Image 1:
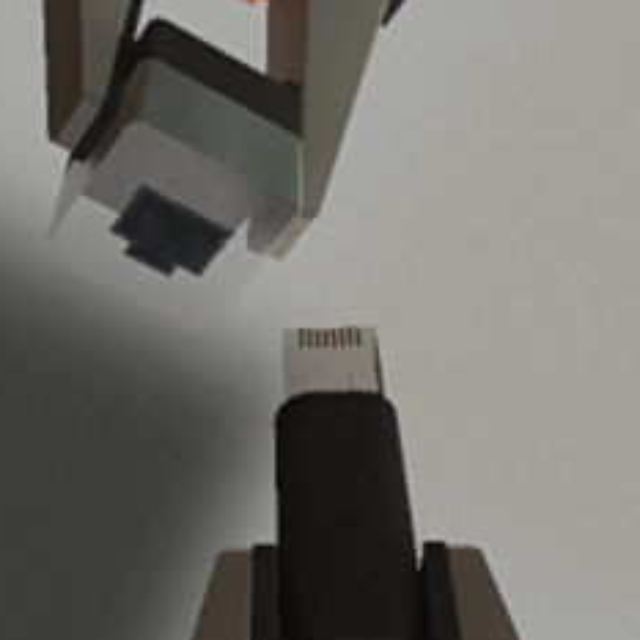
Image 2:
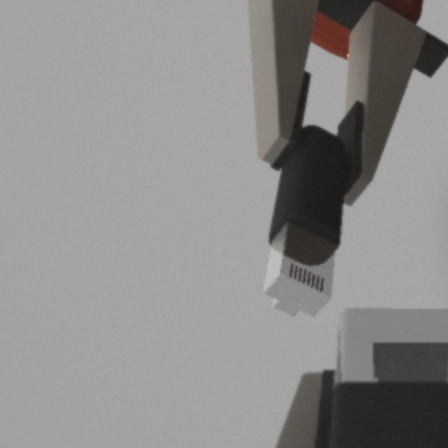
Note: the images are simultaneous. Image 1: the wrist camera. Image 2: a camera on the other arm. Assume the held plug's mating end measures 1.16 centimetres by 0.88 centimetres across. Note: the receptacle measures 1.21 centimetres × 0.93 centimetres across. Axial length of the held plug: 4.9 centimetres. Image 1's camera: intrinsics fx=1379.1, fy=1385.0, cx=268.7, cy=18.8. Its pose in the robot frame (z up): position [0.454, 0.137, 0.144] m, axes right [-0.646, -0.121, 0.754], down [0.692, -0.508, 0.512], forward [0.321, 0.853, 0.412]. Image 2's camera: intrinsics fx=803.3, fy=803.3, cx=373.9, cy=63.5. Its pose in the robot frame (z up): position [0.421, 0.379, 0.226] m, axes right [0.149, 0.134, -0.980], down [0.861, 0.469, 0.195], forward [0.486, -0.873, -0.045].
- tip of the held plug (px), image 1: [329, 348]
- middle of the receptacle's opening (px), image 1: [171, 231]
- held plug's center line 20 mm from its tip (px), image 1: [338, 460]
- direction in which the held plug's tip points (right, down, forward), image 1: [-0.01, -0.41, 0.91]
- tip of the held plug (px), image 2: [297, 296]
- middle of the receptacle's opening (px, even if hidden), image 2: [411, 360]
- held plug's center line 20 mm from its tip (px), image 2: [306, 225]
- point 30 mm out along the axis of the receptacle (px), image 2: [407, 253]
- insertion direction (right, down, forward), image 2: [-0.01, 0.44, -0.90]
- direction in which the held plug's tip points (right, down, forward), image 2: [-0.02, 0.51, -0.86]
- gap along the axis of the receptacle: 12.4 mm
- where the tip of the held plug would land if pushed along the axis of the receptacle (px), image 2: [290, 344]
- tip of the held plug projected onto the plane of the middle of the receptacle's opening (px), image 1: [327, 284]
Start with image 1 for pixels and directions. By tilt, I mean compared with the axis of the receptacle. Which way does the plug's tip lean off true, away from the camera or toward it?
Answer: Away
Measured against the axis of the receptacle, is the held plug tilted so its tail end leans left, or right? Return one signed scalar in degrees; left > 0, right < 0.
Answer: -2
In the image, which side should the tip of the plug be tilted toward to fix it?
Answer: Right
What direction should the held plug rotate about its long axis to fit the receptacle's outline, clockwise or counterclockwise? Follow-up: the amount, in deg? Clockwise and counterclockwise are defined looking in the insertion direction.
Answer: 34° clockwise
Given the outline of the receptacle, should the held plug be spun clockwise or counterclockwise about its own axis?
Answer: clockwise
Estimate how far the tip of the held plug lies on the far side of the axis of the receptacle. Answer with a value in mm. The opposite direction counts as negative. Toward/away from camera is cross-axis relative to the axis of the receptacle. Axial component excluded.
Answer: 7.3
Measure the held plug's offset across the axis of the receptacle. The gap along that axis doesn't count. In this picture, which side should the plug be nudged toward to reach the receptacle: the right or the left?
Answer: It should be nudged toward the left.
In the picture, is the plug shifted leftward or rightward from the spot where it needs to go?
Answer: It's shifted rightward.
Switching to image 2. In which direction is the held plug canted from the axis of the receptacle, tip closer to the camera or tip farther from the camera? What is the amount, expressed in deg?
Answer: 4° farther
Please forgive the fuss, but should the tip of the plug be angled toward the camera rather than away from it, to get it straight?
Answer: Yes
